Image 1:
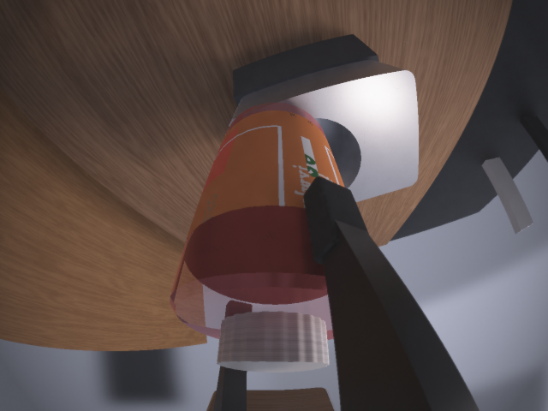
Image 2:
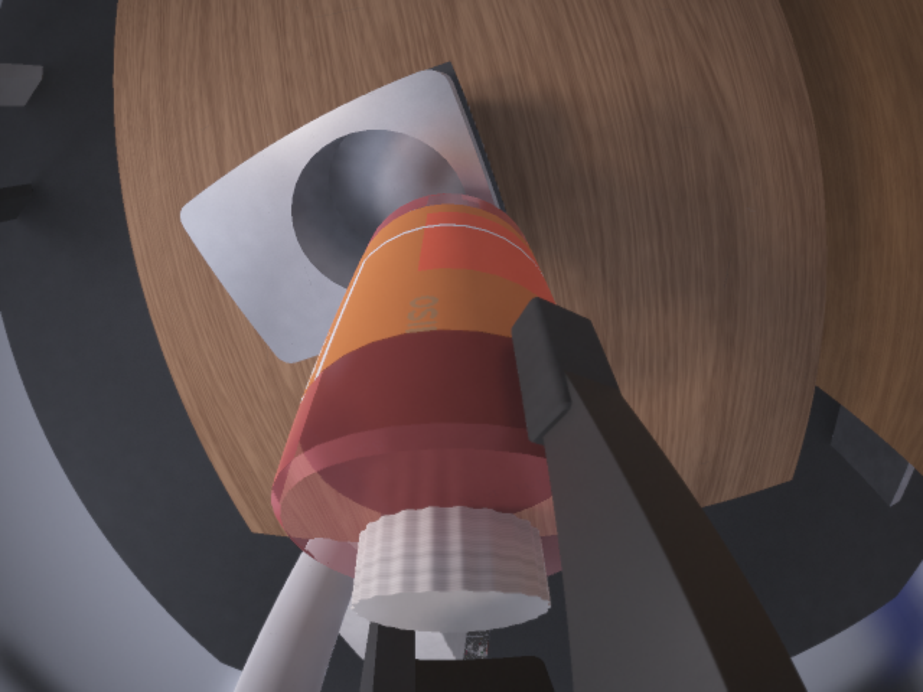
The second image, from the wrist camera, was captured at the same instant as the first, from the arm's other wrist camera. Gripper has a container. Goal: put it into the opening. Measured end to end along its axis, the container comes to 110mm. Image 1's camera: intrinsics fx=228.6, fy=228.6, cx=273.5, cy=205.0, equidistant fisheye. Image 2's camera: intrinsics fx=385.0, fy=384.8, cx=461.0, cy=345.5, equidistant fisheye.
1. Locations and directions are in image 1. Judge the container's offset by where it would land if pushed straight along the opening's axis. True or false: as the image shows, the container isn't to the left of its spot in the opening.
False
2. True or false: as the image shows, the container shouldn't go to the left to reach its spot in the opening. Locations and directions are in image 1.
True
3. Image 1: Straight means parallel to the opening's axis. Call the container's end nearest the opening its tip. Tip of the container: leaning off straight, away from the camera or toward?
Toward
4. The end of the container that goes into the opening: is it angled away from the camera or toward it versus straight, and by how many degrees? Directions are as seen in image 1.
Toward the camera, 2°
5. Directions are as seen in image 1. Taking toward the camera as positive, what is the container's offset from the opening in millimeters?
22 mm
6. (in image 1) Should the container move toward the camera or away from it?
away
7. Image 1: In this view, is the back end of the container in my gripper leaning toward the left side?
Yes
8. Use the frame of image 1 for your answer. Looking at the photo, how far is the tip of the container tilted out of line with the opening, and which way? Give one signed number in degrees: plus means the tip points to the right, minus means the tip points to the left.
2°
